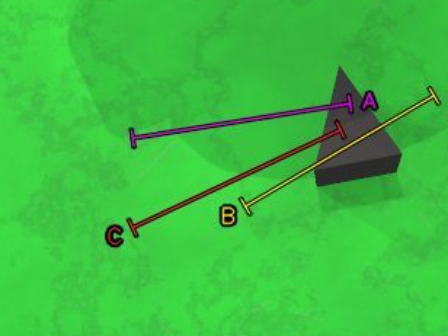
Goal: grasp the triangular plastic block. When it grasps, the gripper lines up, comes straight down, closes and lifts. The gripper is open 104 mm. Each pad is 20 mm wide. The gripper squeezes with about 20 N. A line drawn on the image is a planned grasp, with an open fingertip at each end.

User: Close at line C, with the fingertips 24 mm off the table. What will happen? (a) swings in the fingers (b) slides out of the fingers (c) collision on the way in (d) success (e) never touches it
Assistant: c
